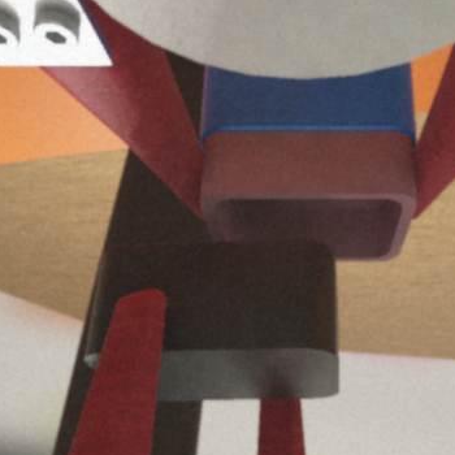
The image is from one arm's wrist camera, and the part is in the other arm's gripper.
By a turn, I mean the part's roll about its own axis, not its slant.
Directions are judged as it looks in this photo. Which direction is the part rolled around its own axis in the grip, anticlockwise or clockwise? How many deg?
clockwise, 25°

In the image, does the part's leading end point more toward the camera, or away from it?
away

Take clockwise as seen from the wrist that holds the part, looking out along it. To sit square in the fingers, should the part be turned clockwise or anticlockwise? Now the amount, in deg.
anticlockwise, 25°

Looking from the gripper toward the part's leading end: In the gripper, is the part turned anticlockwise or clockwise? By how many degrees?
clockwise, 25°
